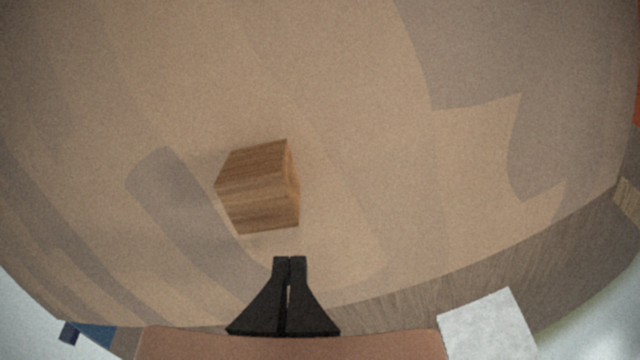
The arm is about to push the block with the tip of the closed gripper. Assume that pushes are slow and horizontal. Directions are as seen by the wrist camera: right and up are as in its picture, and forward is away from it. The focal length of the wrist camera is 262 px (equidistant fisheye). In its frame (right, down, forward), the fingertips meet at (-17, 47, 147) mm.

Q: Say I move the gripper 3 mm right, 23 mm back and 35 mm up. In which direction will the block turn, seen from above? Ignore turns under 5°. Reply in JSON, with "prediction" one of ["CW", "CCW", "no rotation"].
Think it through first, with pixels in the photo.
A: The push goes from (290, 261) to (289, 206).
In the photo, it goes mostly up.
The center of mass is at (262, 186). Projected to the push's height, it's at (260, 191).
The push's line passes right of the center of mass.
Pushing up, right of the center of mass, turns it counterclockwise.
Answer: {"prediction": "CCW"}
